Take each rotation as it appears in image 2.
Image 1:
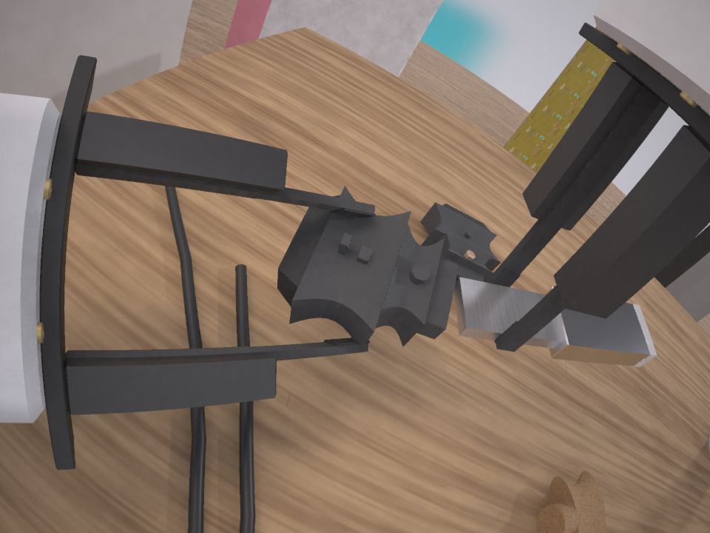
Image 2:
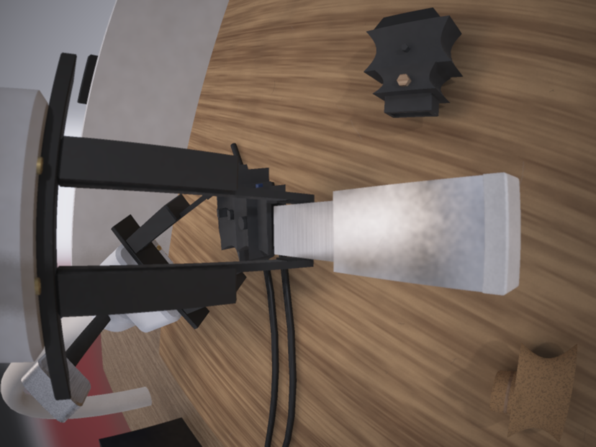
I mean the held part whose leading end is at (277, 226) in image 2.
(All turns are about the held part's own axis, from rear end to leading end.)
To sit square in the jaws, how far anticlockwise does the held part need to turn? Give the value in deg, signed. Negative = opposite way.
30
